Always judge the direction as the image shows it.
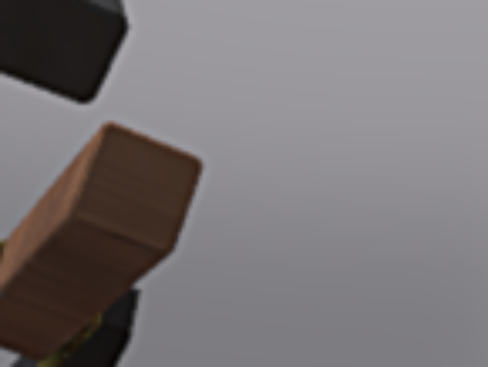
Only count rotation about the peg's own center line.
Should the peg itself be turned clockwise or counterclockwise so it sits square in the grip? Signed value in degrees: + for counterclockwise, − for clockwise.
4

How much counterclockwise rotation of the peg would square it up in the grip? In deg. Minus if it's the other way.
4
